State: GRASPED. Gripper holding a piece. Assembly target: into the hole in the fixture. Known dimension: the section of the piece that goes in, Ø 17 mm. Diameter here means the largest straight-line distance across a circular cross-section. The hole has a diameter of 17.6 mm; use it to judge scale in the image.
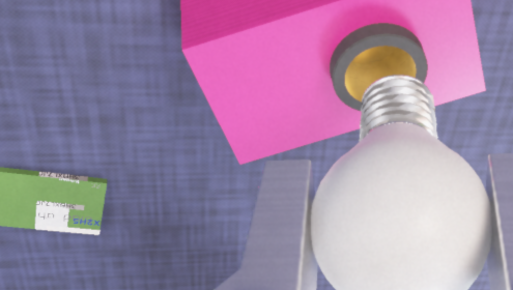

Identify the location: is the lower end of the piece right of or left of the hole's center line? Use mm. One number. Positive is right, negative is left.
+1.9

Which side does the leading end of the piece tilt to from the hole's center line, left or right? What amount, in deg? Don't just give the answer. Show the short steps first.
Leading end at (397, 102)
50 mm back along its center line: (402, 273)
If it were straight, that would be at (450, 272)
The difference has a component of 46.4 px left
At about 5.42 px/mm, that's 46.4 / 5.42 = 8.6 mm
Its tail end leans asin(8.6 / 50) = 10° that way, so its leading end points right
Final answer: 10° right

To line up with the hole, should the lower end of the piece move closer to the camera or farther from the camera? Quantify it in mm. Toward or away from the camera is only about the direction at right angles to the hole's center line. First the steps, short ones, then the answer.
Leading end at (397, 102), hole at (380, 75)
Gap along the axis ≈ 14.7 mm
Pushed straight in, it lands at (385, 64)
Its miss has a component of 9.8 px closer to the camera
Scale that way ≈ 3.28 px/mm
Offset = 9.8 / 3.28 = 3.0 mm
Final answer: 3.0 mm farther

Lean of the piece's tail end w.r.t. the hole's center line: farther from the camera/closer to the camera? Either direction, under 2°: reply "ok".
Closer
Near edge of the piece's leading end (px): (389, 76)
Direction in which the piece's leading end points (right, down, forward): [0.03, -0.72, 0.69]
